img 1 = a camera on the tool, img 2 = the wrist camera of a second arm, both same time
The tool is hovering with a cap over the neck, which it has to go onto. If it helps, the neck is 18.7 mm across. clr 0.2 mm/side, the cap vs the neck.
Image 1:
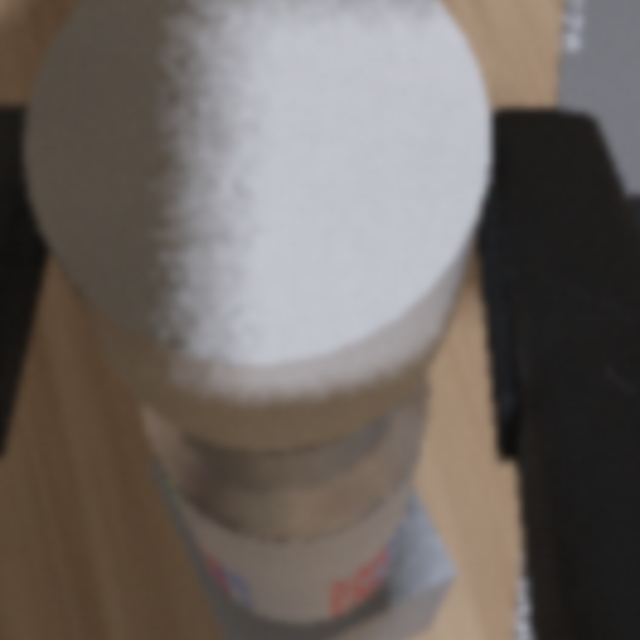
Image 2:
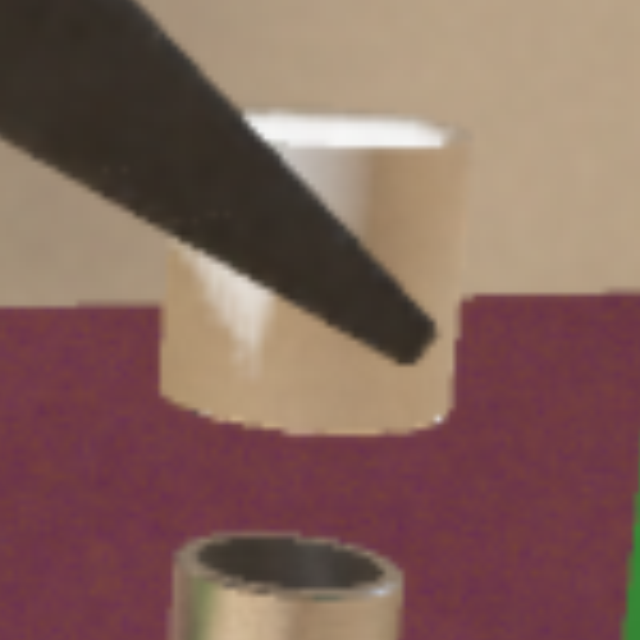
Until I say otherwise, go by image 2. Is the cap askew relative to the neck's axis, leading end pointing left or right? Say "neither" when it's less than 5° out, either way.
neither
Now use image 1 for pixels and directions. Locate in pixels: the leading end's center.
[271, 257]
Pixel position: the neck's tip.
[278, 314]
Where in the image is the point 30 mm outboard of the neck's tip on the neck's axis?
[262, 175]
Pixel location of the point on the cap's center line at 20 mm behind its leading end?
[259, 150]
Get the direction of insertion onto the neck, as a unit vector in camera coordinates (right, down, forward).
[0.01, 0.44, 0.90]
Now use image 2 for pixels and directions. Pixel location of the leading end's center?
[302, 400]
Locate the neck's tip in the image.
[288, 562]
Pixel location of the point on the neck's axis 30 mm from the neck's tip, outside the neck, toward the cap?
[317, 210]
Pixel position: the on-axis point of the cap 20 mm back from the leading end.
[321, 162]
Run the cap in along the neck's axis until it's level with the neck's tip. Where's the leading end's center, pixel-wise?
[288, 562]
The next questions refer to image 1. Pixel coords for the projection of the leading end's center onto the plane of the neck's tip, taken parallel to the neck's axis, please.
[278, 314]
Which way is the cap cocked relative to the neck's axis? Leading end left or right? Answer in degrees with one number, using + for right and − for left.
0
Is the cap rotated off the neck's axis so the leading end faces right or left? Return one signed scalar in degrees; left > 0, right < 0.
0
